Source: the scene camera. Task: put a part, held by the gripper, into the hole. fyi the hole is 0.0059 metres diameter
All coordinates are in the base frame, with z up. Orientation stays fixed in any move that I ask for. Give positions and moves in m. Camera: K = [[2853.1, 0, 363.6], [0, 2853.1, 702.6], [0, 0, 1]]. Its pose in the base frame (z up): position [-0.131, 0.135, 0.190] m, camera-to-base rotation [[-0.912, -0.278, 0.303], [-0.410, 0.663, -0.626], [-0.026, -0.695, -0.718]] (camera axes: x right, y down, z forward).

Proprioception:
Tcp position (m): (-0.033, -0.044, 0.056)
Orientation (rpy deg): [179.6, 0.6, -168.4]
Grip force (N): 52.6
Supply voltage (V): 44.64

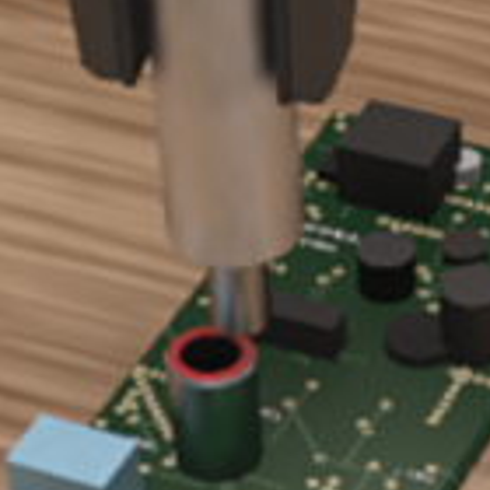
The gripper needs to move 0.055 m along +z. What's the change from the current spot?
(0.000, 0.000, 0.055)
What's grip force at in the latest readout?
52.6 N
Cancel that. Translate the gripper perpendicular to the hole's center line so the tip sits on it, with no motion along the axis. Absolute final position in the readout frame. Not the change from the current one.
(-0.031, -0.042, 0.056)
